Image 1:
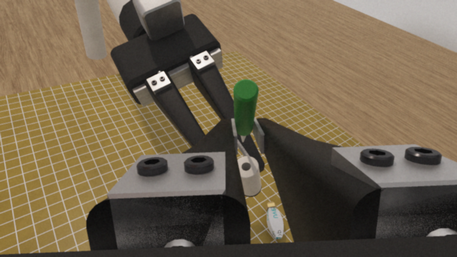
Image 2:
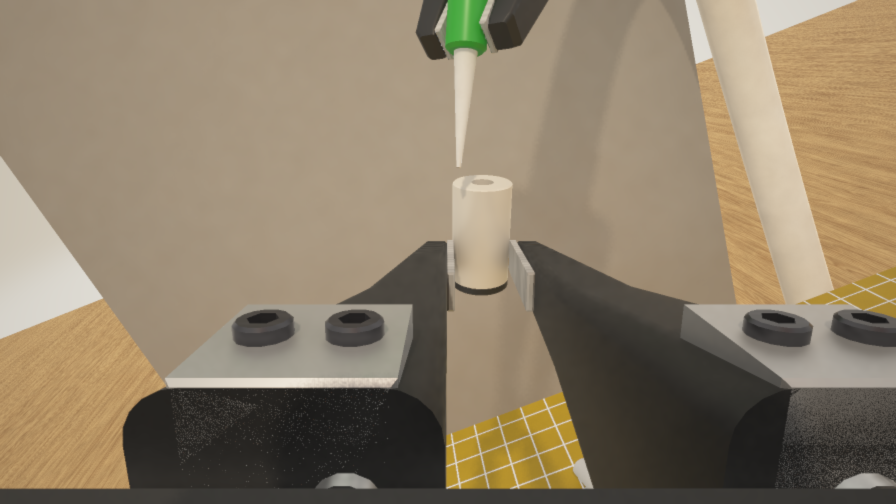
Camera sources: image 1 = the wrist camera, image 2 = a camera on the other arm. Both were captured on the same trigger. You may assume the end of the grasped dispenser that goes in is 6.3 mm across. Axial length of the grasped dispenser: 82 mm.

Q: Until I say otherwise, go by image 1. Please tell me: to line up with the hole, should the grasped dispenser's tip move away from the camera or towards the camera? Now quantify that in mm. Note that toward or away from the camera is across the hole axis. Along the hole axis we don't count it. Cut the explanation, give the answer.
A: towards, 16.5 mm
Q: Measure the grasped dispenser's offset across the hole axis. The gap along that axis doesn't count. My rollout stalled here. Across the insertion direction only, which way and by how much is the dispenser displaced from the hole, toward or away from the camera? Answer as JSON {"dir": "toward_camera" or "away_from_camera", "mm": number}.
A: {"dir": "away_from_camera", "mm": 16.5}
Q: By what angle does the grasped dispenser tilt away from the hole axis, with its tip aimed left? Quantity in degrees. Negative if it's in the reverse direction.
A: 4
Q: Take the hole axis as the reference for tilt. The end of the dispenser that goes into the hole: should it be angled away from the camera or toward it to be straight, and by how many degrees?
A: Toward the camera, 20°
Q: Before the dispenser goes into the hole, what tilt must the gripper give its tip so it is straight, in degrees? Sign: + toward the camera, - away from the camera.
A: +20°
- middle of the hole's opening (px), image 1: [246, 166]
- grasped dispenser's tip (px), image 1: [243, 141]
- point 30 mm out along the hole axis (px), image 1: [241, 143]
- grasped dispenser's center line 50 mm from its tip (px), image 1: [244, 116]
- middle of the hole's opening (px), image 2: [482, 182]
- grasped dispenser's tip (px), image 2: [458, 167]
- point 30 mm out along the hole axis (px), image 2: [485, 76]
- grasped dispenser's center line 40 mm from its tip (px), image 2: [468, 14]
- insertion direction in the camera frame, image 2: [0.00, 0.92, 0.39]
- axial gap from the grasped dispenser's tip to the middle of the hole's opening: 8.0 mm
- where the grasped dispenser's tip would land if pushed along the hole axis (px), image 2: [458, 196]
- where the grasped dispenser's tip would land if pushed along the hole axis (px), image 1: [244, 147]
